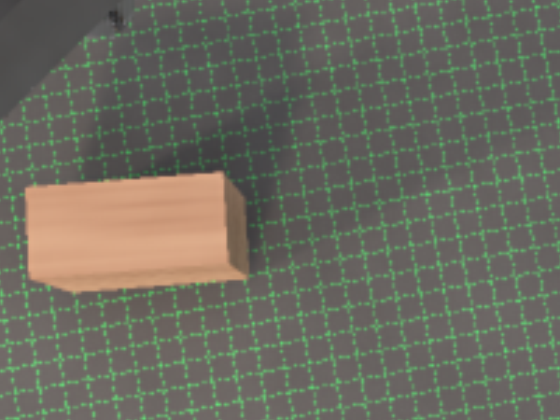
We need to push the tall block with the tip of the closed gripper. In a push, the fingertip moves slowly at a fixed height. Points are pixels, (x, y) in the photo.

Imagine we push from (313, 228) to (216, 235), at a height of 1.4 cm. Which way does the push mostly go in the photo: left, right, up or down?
left

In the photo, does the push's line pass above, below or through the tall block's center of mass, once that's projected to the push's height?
Through it

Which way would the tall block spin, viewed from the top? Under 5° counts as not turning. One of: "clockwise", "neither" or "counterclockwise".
neither
